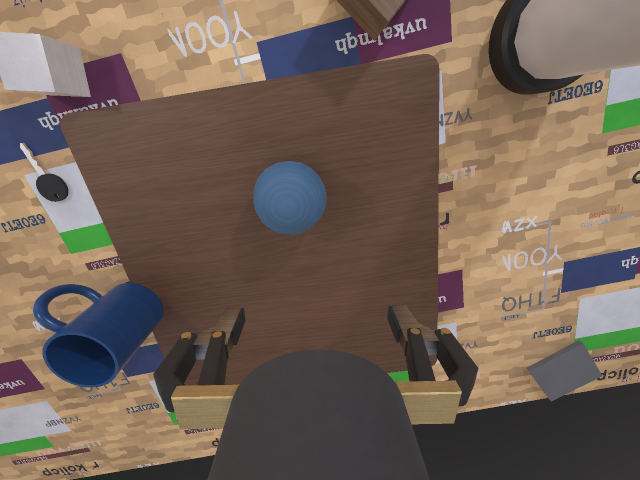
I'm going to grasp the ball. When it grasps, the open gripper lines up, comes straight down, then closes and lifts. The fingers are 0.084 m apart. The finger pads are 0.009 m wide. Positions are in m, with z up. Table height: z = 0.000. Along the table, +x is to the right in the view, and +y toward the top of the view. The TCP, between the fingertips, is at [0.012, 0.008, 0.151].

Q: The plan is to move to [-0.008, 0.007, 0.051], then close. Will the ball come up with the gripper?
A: No.
